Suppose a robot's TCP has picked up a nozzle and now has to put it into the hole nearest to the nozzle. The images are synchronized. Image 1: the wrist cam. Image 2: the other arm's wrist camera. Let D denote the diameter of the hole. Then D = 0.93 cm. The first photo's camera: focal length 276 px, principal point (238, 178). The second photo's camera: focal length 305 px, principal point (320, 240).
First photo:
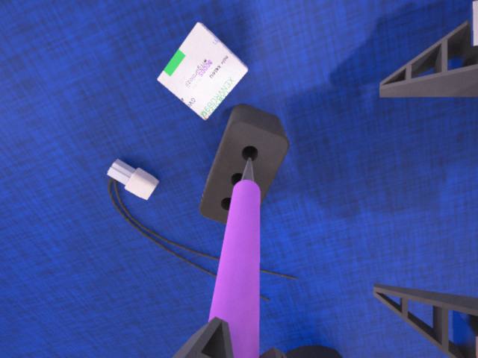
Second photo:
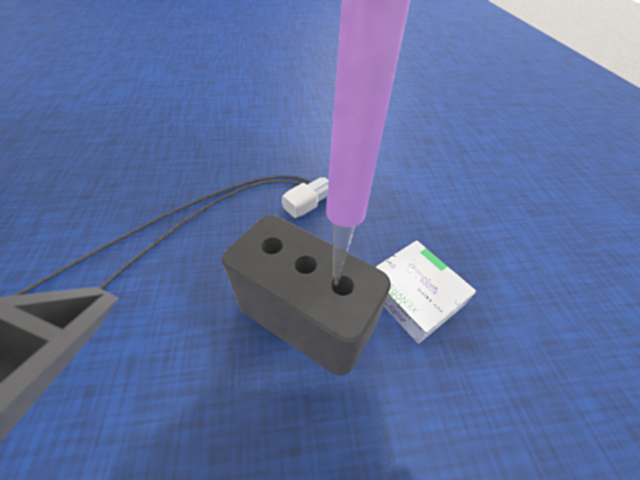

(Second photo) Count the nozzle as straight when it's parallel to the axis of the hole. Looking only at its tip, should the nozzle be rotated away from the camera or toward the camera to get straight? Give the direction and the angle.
Away from the camera, 2°
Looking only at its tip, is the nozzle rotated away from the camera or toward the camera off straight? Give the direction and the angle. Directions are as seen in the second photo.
Toward the camera, 2°
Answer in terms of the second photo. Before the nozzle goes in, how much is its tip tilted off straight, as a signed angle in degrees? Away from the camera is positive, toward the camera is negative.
-2°
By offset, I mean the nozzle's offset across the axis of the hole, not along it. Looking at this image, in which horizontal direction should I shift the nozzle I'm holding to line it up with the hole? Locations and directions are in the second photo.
To the right.
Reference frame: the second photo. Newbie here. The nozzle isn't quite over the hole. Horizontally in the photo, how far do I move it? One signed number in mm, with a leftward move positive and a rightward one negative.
-2.8 mm
